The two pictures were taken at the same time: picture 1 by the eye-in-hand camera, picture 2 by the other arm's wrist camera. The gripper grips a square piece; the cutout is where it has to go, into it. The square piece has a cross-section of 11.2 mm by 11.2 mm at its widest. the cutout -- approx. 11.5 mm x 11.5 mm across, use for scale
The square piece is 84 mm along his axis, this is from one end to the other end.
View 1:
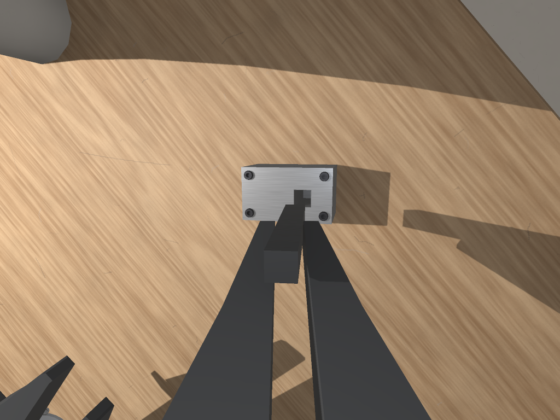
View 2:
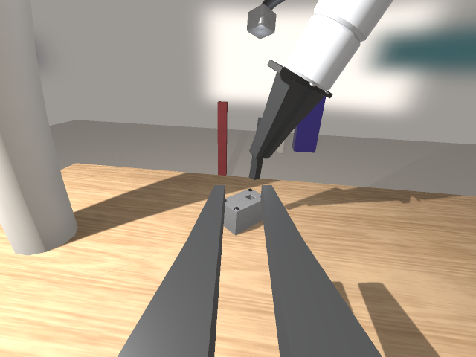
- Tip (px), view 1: (295, 214)
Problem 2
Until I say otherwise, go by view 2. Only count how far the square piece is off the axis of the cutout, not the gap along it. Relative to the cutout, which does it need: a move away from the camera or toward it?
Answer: away
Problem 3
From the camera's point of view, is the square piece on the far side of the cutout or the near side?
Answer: The near side
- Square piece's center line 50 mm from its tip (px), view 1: (288, 238)
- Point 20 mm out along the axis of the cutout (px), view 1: (297, 203)
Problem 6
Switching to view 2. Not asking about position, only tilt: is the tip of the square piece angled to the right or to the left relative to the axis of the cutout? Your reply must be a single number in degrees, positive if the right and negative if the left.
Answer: -5
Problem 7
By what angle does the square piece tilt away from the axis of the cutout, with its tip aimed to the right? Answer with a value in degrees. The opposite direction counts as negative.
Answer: -5
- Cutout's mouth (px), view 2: (250, 197)
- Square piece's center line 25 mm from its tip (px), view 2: (257, 161)
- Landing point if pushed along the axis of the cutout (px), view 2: (252, 197)
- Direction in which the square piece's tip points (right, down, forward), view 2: [-0.13, 0.93, 0.34]
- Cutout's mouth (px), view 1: (302, 198)
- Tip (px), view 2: (254, 178)
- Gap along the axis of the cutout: 0.033 m
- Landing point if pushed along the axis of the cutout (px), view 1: (304, 204)
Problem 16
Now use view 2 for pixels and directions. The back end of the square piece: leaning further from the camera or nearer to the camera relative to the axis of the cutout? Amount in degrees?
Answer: Further, 6°
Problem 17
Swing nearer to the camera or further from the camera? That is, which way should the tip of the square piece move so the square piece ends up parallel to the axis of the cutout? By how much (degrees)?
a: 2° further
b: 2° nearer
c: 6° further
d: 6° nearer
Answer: c
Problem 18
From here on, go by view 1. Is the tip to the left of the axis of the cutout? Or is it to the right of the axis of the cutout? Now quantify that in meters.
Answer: Right, 0.001 m
